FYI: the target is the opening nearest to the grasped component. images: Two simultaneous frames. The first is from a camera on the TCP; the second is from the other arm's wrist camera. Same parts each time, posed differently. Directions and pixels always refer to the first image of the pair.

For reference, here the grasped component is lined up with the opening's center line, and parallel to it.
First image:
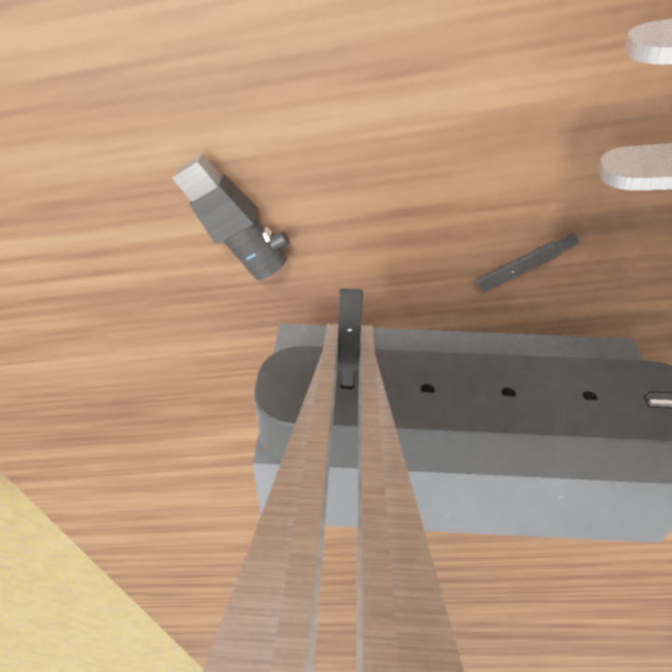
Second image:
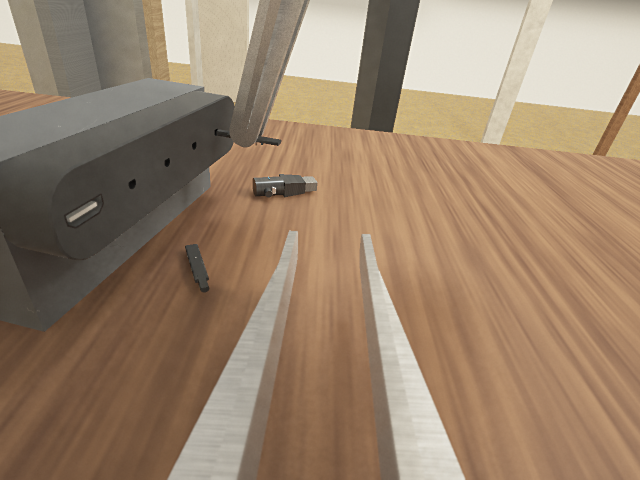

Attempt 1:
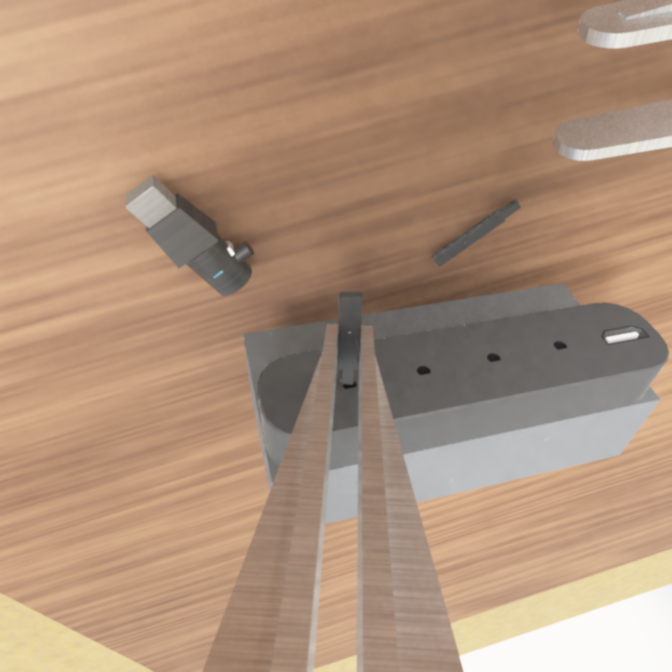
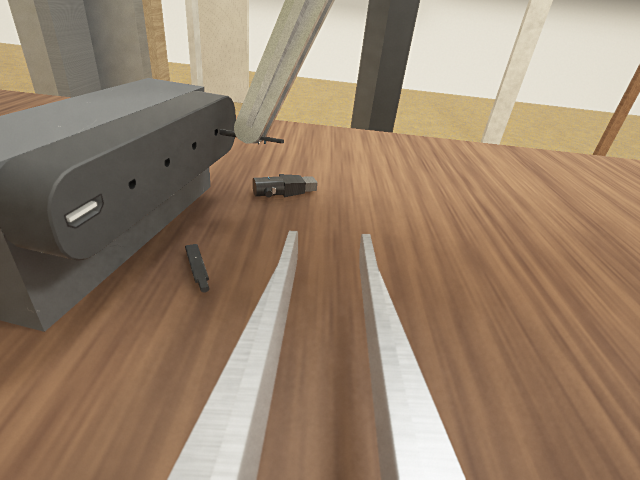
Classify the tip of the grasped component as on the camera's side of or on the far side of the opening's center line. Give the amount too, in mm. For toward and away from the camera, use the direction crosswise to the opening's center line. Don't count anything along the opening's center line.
Camera's side, 0.7 mm
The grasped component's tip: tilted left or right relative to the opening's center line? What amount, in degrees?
Right, 1°
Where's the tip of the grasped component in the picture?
(347, 381)
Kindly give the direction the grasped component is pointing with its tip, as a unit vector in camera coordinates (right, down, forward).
[-0.01, 0.70, 0.72]

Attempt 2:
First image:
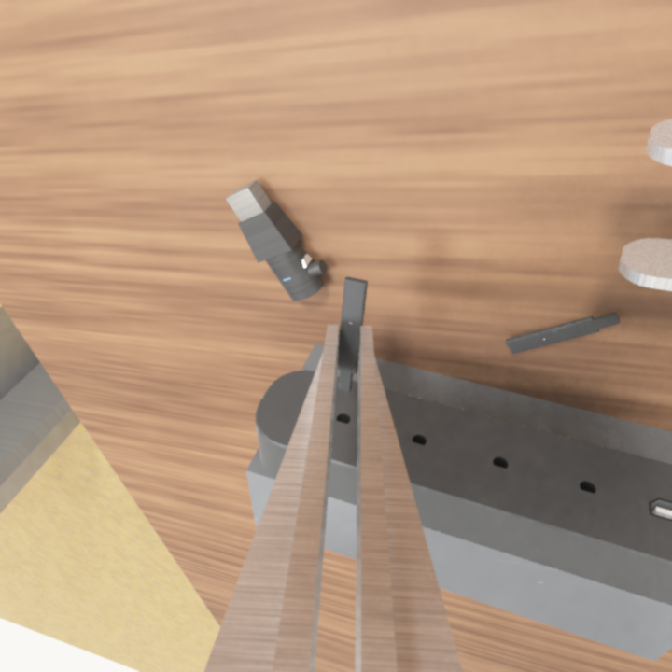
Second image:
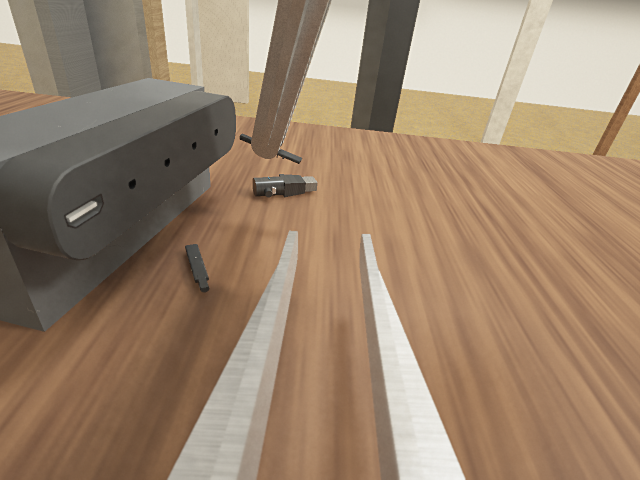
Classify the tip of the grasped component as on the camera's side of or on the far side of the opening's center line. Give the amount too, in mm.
Camera's side, 0.1 mm
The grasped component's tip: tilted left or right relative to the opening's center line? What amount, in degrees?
Left, 3°
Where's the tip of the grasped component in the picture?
(345, 388)
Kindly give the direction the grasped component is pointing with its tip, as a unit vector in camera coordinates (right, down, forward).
[-0.08, 0.87, 0.49]

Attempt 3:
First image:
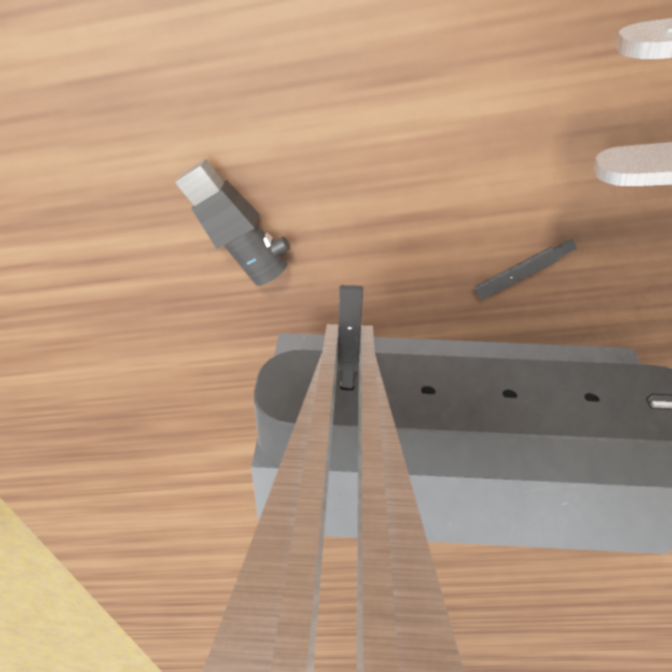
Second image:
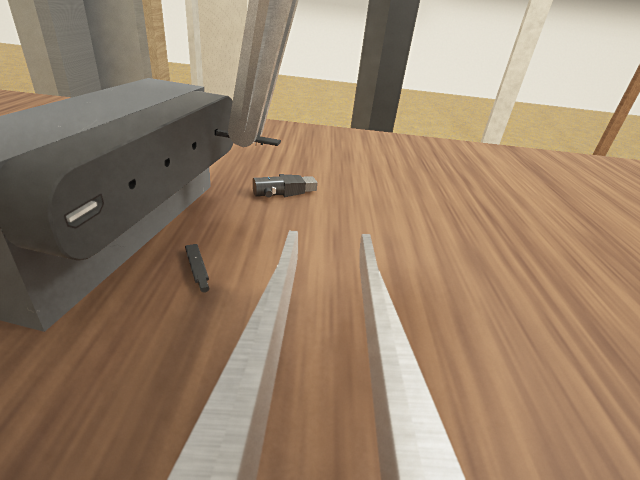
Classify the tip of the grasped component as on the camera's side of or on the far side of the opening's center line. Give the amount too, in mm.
Far side, 0.1 mm
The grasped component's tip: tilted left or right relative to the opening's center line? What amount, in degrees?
0°
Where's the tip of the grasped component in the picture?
(347, 385)
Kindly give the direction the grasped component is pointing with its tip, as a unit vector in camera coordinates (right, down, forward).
[-0.02, 0.78, 0.63]
